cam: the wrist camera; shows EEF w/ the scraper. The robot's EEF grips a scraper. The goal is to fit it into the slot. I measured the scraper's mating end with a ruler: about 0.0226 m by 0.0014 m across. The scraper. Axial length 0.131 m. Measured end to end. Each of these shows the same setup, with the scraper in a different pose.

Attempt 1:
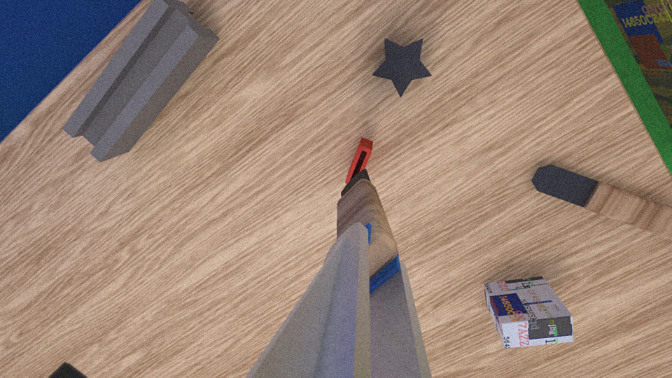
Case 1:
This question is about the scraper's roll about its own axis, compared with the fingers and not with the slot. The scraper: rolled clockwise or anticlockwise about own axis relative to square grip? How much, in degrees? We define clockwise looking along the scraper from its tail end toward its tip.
Anticlockwise, 0.1°

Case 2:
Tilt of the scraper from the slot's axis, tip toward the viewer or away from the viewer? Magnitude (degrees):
Away, 4.7°

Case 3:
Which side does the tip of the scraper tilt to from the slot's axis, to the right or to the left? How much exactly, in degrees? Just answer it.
Left, 5.3°

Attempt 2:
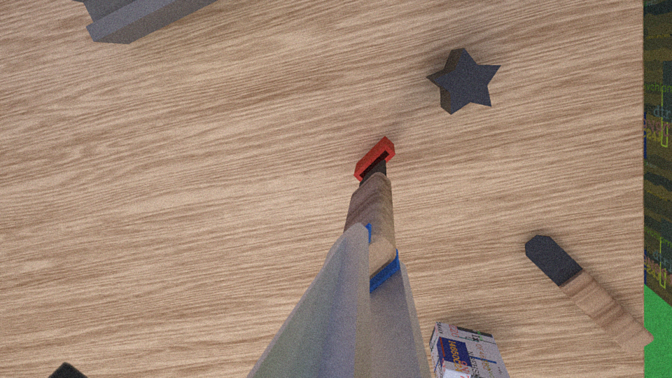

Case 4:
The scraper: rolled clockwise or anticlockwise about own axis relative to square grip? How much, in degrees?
0.0°

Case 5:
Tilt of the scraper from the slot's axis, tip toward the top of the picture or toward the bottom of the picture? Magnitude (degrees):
Up, 0.1°

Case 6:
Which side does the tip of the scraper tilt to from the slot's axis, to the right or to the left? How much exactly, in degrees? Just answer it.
Right, 0.1°

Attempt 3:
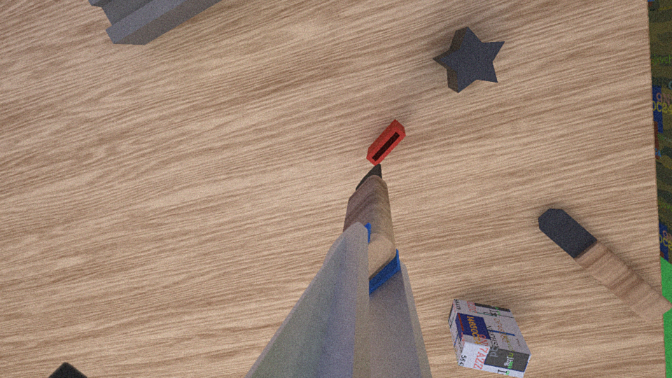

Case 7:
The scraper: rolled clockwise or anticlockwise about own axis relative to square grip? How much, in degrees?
Anticlockwise, 2.7°

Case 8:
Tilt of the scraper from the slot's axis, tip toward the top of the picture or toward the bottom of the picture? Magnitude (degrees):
Down, 2.5°

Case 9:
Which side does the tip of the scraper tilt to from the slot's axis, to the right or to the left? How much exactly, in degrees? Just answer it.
Left, 2.3°

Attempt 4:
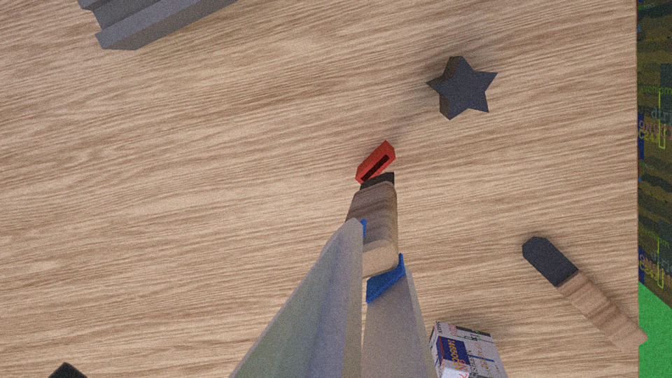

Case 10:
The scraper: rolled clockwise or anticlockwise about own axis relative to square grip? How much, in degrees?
Clockwise, 23.0°

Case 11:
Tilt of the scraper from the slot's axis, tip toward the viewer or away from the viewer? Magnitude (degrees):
Away, 2.1°

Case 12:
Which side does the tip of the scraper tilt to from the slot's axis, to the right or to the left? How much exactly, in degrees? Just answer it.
Right, 1.8°
